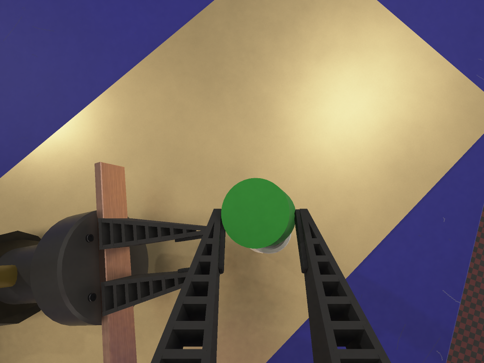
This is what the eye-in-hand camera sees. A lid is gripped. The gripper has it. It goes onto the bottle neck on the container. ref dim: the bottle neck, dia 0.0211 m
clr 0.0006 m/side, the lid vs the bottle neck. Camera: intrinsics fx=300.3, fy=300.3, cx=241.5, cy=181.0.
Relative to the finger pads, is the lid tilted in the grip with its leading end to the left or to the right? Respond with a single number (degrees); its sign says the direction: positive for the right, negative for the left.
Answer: 16
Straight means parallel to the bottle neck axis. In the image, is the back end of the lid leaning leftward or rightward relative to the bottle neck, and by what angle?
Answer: Leftward, 16°
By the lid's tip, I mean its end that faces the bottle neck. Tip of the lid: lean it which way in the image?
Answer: Left
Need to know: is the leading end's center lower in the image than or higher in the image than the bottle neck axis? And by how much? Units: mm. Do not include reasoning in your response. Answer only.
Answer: 7 mm higher
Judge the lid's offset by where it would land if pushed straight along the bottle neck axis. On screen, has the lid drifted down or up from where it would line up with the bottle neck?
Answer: Up
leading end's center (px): (266,215)
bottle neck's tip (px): (269,230)
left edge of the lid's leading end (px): (237,216)
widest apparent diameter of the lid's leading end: 60 px
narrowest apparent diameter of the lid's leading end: 58 px
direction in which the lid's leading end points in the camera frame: [0.28, 0.16, 0.95]
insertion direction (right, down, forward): [0.00, 0.17, 0.99]
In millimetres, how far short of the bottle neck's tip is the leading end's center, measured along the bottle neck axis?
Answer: Hard to tell from nearly end-on: roughly 0 to 14 mm. A look from the side would help.
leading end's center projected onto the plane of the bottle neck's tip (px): (265,216)
